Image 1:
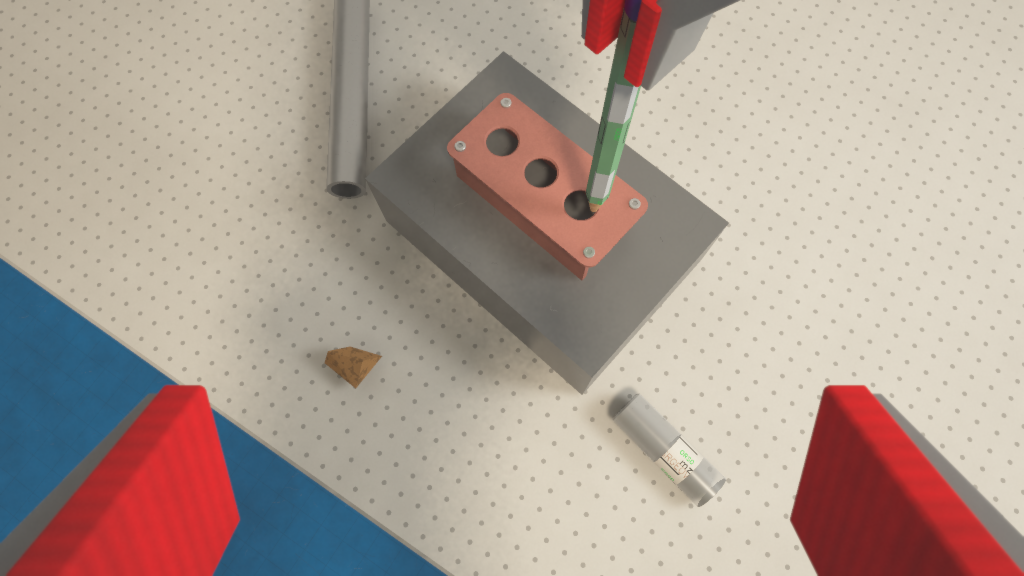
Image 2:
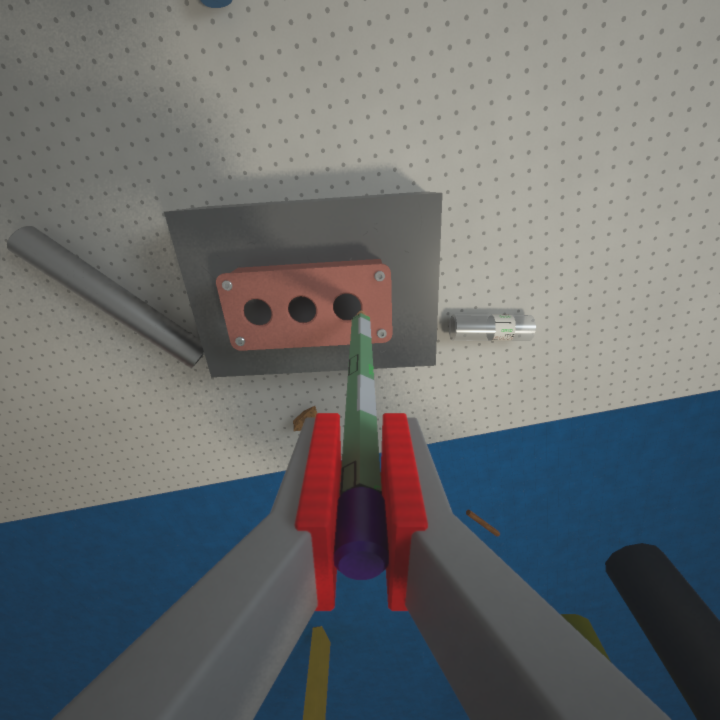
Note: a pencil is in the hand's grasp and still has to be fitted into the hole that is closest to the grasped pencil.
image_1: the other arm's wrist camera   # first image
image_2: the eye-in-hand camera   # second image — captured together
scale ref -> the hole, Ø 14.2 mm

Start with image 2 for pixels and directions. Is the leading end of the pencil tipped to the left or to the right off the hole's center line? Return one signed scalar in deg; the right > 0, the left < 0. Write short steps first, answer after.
Leading end at [361, 310]
50 mm back along its center line: [361, 353]
If it were straight, that would be at [361, 354]
The difference has a component of 0.0 px to the left
At about 2.74 px/mm, that's 0.0 / 2.74 = 0.0 mm
Its back end leans asin(0.0 / 50) = 0° that way
Answer: 0
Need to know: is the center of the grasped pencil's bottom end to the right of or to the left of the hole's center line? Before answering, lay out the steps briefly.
Leading end at [361, 310], hole at [346, 307]
Gap along the axis ≈ 2.5 mm
Pushed straight in, it lands at [361, 309]
Its miss has a component of 14.4 px to the right
Scale that way ≈ 2.01 px/mm
Offset = 14.4 / 2.01 = 7.2 mm
Answer: Right
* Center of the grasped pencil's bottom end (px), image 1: [592, 213]
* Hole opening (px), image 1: [580, 203]
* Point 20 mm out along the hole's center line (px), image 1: [585, 181]
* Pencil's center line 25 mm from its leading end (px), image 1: [599, 185]
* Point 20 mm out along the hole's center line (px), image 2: [345, 321]
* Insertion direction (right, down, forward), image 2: [0.00, -0.44, 0.90]
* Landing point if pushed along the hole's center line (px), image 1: [592, 215]
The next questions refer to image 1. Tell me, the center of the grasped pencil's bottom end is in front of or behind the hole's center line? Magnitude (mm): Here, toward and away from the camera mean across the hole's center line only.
4.4 mm in front
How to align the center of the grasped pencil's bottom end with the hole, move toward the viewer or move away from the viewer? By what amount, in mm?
4.4 mm away
